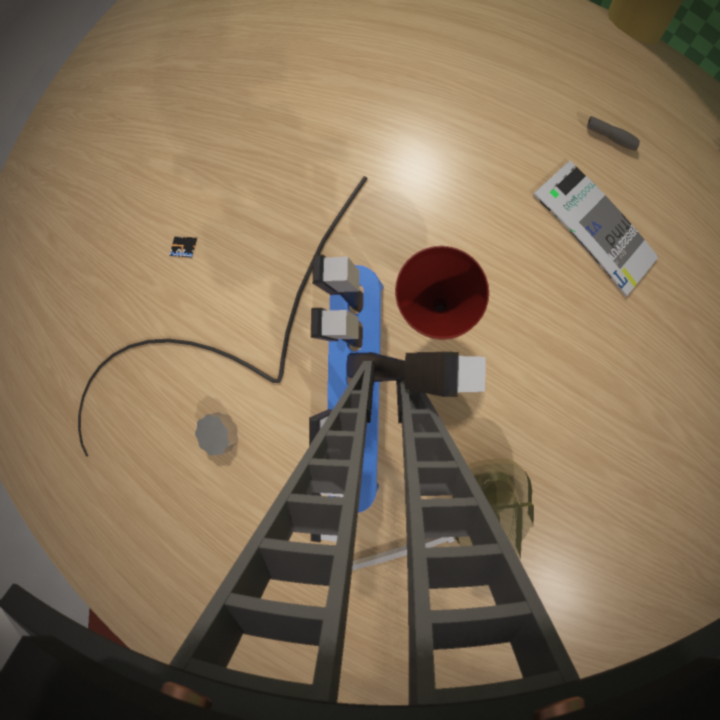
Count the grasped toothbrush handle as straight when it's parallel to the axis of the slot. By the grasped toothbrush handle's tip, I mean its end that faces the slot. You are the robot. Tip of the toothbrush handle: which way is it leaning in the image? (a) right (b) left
b

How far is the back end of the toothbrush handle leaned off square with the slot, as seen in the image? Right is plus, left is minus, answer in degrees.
28°

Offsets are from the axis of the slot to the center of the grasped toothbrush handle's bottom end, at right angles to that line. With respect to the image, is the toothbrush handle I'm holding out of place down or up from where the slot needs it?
up

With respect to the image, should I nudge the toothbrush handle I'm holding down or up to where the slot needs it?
down
